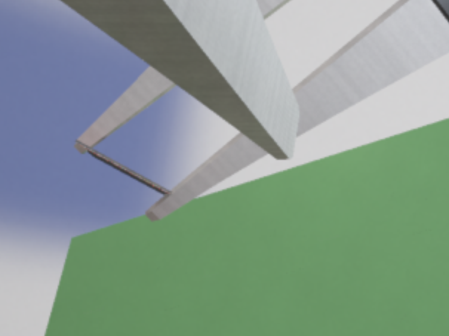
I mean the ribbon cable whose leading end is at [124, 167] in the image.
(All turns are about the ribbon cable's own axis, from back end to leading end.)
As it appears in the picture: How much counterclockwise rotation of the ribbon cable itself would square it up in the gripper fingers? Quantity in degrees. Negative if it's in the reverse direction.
-15
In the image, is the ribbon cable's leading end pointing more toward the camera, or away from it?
Toward
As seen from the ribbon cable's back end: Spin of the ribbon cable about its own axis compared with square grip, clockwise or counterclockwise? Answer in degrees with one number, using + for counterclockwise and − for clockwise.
-15
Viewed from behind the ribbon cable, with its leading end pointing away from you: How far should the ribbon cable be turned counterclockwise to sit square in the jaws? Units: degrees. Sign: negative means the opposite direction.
15
